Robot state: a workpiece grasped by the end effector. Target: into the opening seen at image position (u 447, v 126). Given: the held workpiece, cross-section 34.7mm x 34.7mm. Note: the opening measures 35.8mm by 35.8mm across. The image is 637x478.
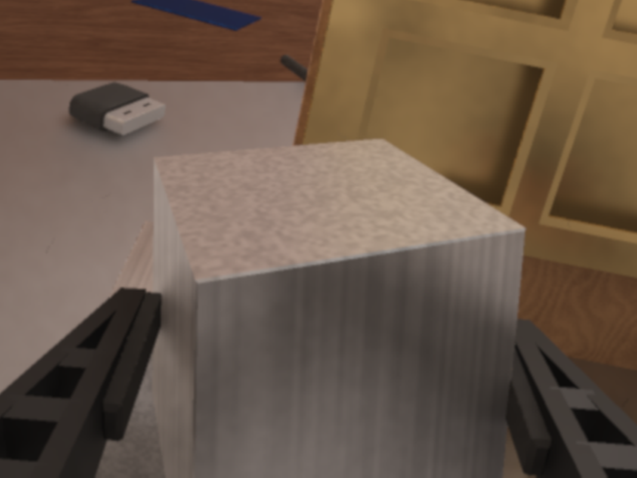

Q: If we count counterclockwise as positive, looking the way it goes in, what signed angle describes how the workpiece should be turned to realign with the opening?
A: -8°

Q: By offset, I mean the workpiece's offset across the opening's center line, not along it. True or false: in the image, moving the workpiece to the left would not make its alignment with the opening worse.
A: False

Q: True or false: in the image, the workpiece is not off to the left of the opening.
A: False

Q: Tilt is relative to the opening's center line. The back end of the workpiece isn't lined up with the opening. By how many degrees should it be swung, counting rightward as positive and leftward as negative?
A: -24°

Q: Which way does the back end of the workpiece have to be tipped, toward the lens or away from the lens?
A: Away from the lens

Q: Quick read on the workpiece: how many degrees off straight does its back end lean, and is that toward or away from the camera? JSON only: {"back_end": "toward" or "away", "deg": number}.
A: {"back_end": "toward", "deg": 2}

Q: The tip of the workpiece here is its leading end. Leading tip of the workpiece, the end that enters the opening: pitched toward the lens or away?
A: Away
